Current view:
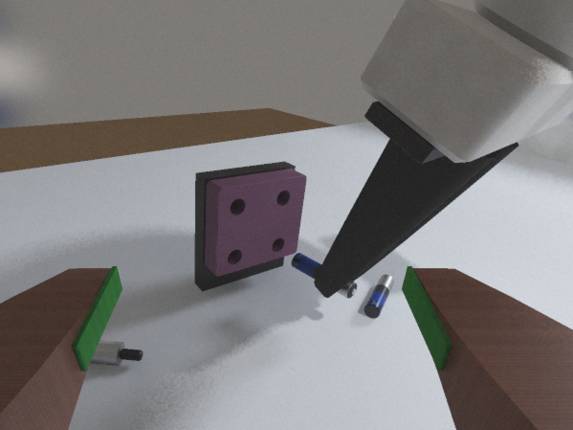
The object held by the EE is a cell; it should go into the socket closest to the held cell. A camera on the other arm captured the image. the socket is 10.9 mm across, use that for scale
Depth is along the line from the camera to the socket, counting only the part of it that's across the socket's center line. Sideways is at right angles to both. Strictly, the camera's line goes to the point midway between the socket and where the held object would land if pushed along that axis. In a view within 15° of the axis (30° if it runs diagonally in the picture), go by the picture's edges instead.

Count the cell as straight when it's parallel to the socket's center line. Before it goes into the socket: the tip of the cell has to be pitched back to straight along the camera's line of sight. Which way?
Away from the lens
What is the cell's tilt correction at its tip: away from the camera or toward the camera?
The tip needs 7° away from the camera.
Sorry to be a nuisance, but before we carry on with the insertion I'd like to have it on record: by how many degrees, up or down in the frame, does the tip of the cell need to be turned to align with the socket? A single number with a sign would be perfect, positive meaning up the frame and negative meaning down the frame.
+6°
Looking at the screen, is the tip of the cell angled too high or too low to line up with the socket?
Too low
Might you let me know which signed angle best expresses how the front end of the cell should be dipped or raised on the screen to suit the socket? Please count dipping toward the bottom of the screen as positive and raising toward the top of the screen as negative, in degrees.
-6°
